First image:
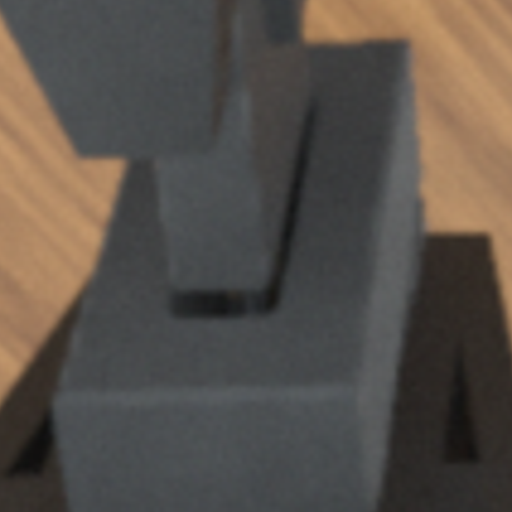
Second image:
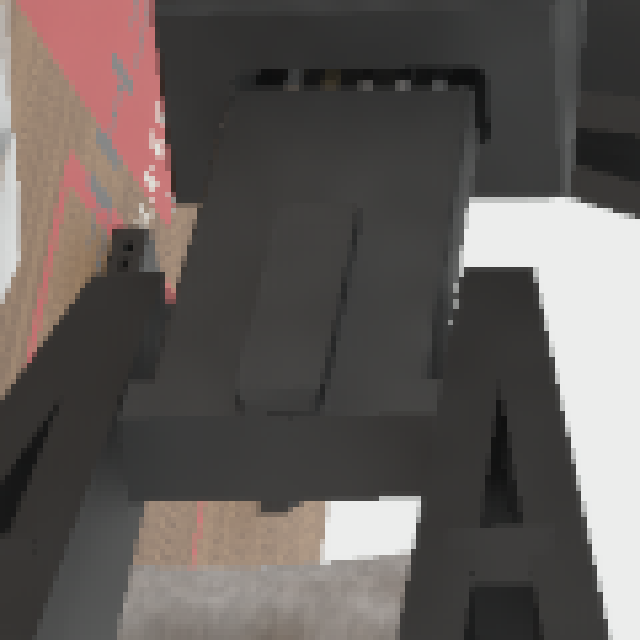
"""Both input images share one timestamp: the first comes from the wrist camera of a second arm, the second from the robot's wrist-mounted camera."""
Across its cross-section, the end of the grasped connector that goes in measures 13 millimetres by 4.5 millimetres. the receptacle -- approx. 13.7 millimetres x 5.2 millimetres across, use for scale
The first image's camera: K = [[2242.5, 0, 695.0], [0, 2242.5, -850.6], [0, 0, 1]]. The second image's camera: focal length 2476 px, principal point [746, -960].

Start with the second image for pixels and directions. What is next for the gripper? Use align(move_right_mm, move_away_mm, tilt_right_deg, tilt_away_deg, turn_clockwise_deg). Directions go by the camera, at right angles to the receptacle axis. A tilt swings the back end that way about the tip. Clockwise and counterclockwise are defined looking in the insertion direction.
align(0.2, -0.1, 0, 0, 0)

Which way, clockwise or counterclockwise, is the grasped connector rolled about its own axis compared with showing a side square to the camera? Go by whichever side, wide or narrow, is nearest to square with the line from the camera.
counterclockwise
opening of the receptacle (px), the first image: [247, 199]
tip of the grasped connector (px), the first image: [245, 184]
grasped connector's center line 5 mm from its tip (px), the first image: [235, 101]
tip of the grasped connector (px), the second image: [355, 118]
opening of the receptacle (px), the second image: [362, 108]
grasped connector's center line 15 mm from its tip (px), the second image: [306, 344]
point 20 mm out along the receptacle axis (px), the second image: [299, 418]
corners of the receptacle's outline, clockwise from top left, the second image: [231, 71], [486, 66], [490, 144], [239, 149]
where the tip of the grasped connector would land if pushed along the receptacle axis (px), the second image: [357, 109]
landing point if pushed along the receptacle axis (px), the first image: [246, 195]

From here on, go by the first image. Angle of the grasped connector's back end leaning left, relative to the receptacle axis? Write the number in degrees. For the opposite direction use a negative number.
0
